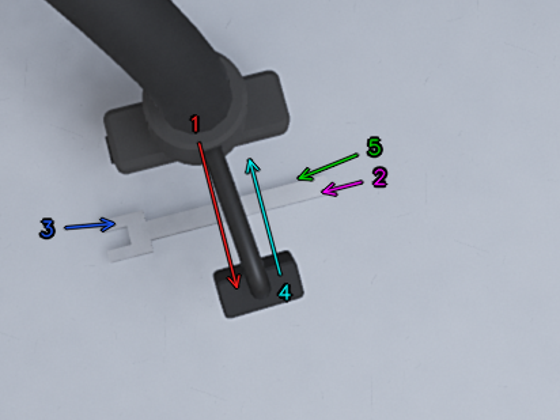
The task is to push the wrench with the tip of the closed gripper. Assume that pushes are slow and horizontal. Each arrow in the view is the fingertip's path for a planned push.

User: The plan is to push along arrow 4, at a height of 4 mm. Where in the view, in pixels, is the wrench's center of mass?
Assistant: (207, 215)

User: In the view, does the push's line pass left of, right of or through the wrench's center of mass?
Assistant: Right of it

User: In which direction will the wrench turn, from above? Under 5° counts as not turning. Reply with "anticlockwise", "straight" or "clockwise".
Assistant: anticlockwise
